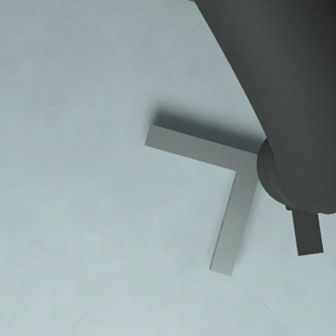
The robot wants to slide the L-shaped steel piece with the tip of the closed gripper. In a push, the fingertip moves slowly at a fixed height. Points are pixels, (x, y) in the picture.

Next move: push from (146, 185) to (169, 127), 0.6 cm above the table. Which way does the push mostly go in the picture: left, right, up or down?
up

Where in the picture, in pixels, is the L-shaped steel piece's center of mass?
(217, 184)

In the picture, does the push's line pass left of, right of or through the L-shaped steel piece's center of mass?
Left of it

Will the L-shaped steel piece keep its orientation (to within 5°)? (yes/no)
no
